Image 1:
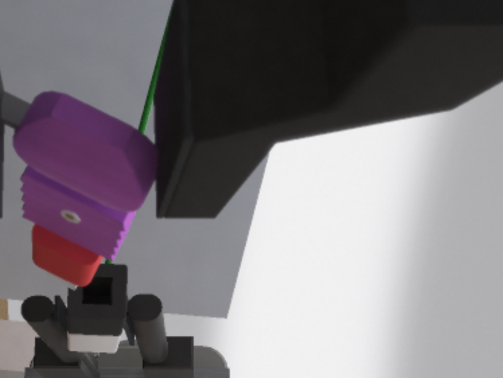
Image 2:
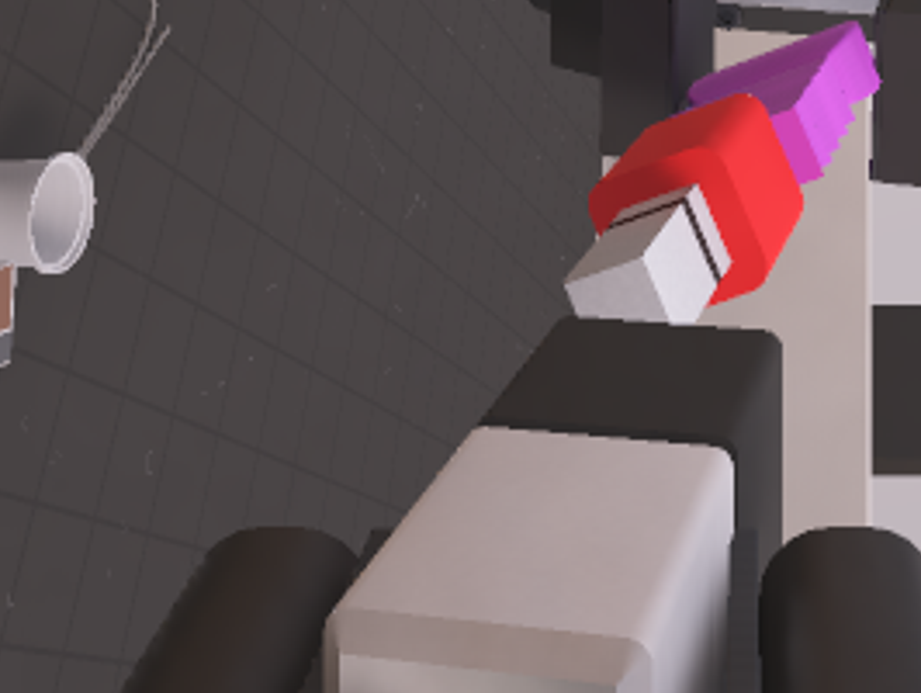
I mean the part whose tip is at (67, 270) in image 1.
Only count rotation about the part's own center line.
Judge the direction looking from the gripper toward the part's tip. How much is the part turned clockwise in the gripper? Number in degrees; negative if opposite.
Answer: 26

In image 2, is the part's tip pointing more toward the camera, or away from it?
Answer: Toward

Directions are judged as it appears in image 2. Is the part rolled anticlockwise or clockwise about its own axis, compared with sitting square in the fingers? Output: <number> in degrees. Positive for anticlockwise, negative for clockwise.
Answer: 26

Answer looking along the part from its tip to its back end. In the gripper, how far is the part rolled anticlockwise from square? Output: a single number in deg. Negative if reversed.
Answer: 26
